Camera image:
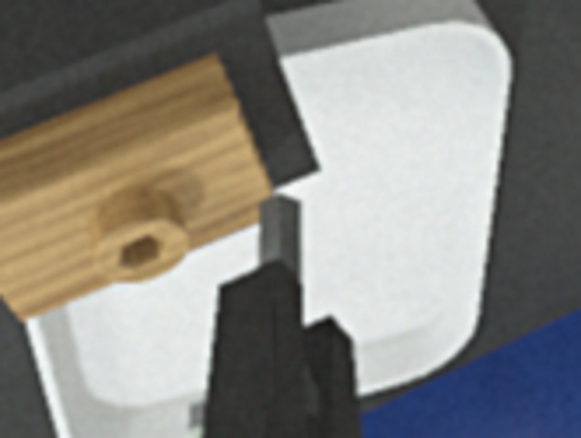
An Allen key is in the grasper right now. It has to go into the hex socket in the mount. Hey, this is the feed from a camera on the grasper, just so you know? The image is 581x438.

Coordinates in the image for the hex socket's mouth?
[143, 253]

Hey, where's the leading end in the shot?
[281, 207]

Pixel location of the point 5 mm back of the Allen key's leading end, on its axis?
[281, 232]

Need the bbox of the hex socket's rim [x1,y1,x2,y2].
[121, 238, 165, 268]

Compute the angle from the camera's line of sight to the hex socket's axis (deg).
52

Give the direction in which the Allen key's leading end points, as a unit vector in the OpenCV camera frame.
[0.00, -0.54, 0.84]

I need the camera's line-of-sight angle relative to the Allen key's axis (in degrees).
44

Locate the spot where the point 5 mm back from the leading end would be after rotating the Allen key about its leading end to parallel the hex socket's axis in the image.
[291, 233]

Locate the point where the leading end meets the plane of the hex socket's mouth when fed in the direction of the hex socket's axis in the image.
[265, 166]

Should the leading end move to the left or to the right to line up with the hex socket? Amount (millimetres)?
21.8 mm left

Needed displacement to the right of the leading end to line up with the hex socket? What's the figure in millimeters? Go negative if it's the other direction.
-21.8

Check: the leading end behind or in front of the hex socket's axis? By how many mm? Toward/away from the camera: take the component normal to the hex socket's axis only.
10.5 mm in front

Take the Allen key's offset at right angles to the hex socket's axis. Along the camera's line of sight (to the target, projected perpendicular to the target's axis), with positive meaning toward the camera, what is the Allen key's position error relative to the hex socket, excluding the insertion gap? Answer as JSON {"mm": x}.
{"mm": 10.5}

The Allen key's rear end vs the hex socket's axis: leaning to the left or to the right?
left

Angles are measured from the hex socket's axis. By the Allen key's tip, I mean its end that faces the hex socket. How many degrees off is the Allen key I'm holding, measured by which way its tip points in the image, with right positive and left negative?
16°

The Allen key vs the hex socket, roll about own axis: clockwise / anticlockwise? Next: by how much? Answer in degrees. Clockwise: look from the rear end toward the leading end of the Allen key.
Unclear from this view: probably between 3° anticlockwise and 32° anticlockwise. A closer look or another angle would help.
